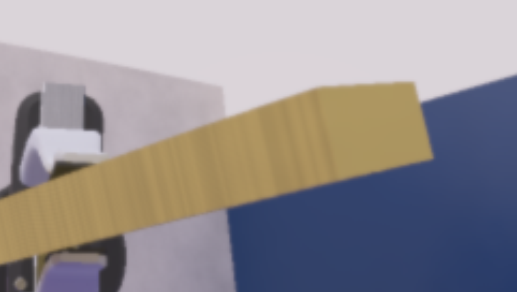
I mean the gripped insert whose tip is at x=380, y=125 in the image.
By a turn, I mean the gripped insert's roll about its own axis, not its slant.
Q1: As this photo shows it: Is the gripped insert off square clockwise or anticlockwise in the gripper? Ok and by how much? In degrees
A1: anticlockwise, 16 deg
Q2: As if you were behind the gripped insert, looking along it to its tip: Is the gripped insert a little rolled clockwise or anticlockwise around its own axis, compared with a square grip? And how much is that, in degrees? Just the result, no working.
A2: clockwise, 16 deg
